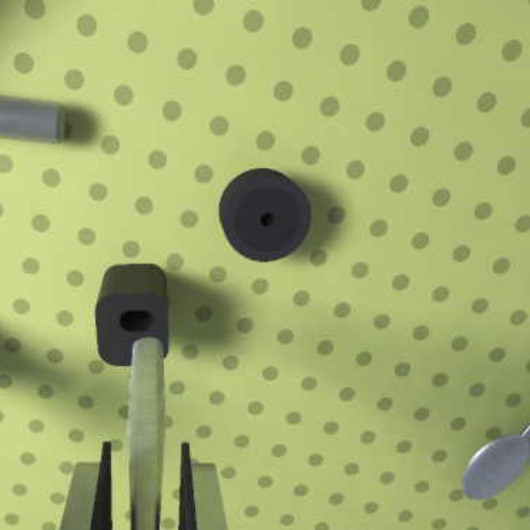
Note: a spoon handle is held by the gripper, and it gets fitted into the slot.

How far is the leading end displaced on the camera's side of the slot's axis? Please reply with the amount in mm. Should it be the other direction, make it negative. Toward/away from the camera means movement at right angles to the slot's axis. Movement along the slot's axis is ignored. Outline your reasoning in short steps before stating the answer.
Leading end at (147, 341), slot at (136, 321)
Gap along the axis ≈ 22.4 mm
Pushed straight in, it lands at (148, 315)
Its miss has a component of 5.9 px toward the camera
Scale that way ≈ 2.46 px/mm
Offset = 5.9 / 2.46 = 2.4 mm
Answer: 2.4
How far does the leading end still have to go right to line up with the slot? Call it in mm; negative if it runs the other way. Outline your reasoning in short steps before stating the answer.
Leading end at (147, 341), slot at (136, 321)
Gap along the axis ≈ 22.4 mm
Pushed straight in, it lands at (148, 315)
Its miss has a component of 11.7 px right
Scale that way ≈ 2.68 px/mm
Offset = 11.7 / 2.68 = 4.4 mm
Answer: -4.4
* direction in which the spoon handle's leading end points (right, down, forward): [-0.02, -0.37, 0.93]
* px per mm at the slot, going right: 2.7
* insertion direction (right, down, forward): [-0.02, -0.37, 0.93]
